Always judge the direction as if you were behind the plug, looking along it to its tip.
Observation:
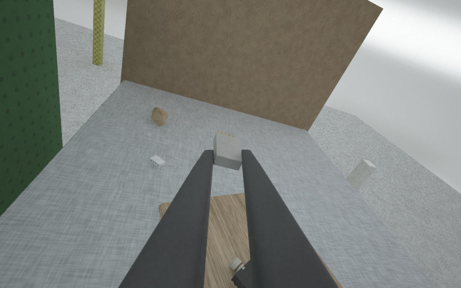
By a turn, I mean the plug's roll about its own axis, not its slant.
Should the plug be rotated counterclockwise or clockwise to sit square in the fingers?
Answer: Counterclockwise

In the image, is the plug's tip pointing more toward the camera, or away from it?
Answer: Away

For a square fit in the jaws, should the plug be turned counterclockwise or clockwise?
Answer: Counterclockwise
